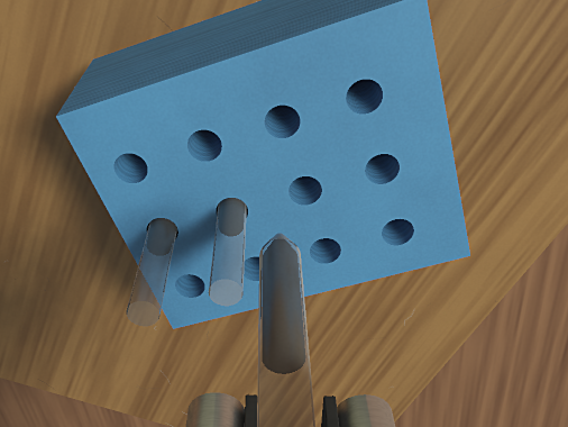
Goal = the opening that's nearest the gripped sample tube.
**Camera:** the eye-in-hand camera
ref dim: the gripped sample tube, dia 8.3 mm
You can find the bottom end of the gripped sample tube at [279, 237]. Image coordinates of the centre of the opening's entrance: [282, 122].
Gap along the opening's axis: 43.9 mm

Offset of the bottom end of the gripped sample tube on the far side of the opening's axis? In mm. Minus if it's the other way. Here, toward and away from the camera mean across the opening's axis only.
6.1

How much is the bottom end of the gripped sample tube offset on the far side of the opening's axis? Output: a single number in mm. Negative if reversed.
6.1

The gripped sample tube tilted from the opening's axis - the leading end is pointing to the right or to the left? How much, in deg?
0 deg

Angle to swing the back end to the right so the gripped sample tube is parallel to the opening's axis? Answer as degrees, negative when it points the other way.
0
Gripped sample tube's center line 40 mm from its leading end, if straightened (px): [284, 378]
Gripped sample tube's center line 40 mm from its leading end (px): [284, 369]

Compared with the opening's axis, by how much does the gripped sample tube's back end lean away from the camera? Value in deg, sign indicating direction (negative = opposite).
-3

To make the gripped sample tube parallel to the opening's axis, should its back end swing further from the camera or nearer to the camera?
Further
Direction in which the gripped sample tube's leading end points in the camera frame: [0.02, -0.54, 0.84]
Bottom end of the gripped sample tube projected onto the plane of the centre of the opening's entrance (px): [276, 143]
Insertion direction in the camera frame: [0.02, -0.59, 0.81]
